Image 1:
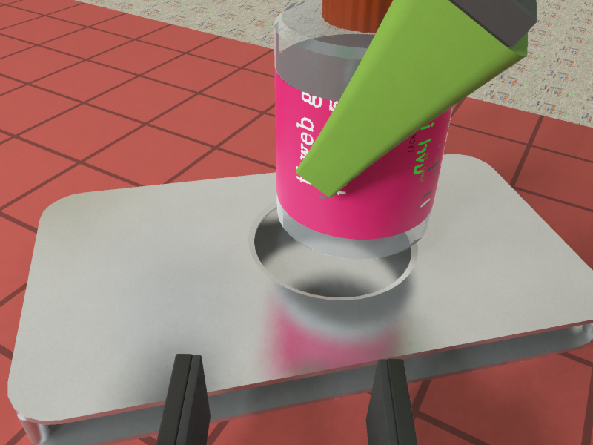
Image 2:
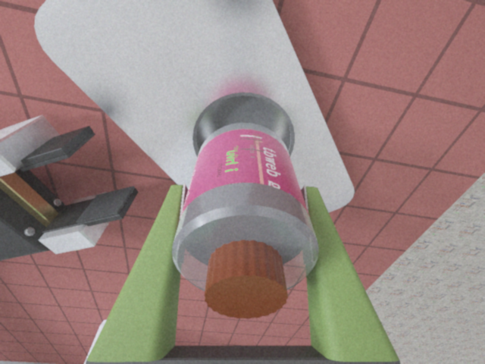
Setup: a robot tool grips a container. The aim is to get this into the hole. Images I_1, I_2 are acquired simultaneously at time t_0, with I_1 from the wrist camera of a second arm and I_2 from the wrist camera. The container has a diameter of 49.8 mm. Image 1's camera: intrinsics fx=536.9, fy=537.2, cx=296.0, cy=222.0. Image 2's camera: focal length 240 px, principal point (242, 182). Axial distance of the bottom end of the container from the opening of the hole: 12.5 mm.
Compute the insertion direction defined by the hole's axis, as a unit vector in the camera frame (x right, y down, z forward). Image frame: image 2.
[-0.01, -0.61, 0.79]

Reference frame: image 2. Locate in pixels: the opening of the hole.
(243, 143)

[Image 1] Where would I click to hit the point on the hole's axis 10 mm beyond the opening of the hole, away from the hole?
(335, 215)

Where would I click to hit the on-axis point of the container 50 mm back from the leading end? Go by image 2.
(244, 233)

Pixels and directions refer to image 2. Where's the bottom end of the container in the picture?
(243, 164)

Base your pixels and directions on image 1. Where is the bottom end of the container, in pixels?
(352, 213)

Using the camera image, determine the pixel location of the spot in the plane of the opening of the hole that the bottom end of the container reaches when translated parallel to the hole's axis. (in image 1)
(348, 242)

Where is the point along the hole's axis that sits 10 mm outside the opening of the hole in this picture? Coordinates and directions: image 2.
(243, 152)

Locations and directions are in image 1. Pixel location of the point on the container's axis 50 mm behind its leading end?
(365, 67)

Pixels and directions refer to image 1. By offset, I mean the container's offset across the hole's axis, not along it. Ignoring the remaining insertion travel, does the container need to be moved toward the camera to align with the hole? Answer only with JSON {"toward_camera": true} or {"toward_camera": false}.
{"toward_camera": false}

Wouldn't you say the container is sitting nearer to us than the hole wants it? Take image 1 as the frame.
Yes

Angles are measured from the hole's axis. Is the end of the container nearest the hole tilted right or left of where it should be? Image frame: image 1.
right

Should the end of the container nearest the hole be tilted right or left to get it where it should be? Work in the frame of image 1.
left

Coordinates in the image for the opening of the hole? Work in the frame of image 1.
(332, 238)

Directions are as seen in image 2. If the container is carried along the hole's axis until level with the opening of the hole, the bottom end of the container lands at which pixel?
(243, 152)
